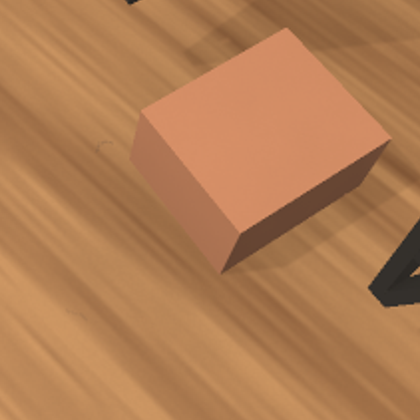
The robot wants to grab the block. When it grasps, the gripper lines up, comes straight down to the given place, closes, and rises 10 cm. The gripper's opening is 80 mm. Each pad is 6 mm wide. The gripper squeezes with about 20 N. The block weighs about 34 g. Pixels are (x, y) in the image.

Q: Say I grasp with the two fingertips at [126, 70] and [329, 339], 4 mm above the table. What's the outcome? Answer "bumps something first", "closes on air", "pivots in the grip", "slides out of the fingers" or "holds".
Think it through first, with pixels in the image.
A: Way in: clear.
The fingers overlap it by 20 mm from their tips.
Width at the pads: 35 mm
Once gripped, the pads press on it head-on.
Weight: about 34 g
Center of mass: [253, 149], 10 mm horizontally from the middle of where it's gripped
The pads can hold that.
Answer: holds
